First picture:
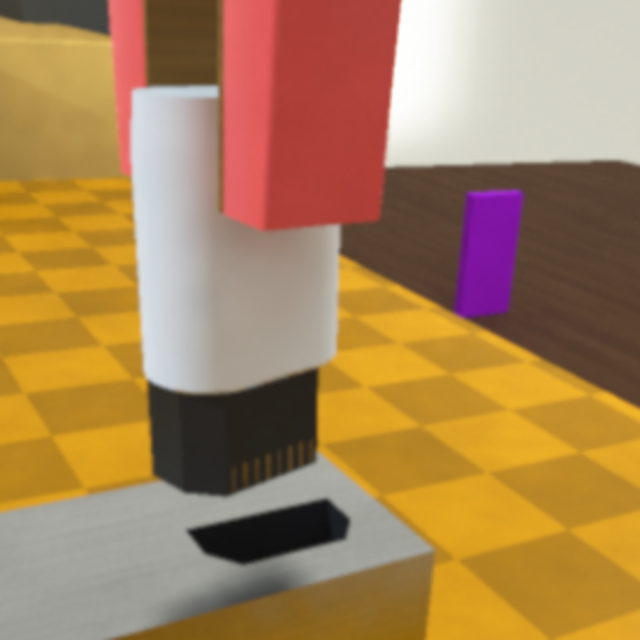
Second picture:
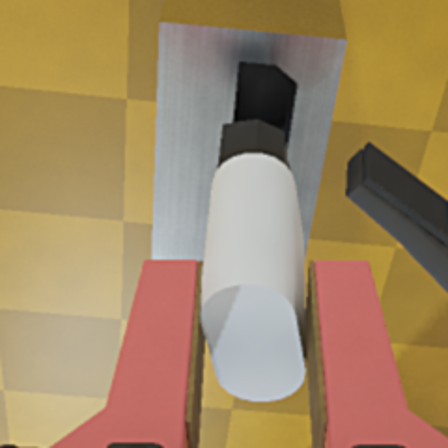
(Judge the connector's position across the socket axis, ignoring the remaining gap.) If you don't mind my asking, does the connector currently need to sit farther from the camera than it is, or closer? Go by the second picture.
closer
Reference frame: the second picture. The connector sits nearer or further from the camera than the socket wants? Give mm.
Further, 4.7 mm.
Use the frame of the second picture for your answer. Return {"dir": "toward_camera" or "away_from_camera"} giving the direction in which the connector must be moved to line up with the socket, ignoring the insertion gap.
{"dir": "toward_camera"}
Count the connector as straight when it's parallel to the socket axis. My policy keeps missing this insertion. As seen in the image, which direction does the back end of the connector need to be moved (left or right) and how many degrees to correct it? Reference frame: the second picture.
Right, 2 degrees
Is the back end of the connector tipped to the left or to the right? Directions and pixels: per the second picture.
left
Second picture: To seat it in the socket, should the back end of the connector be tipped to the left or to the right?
right
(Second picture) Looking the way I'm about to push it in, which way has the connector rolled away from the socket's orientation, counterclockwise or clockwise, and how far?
Counterclockwise, 15°.
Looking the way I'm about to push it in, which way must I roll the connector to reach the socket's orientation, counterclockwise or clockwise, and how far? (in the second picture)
Clockwise, 15°.
